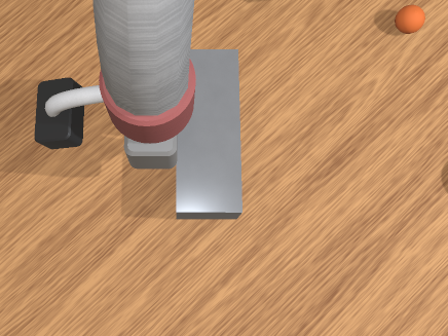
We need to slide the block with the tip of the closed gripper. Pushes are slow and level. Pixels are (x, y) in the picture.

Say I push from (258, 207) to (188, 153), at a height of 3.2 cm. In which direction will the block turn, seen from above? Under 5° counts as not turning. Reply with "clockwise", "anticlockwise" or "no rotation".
clockwise
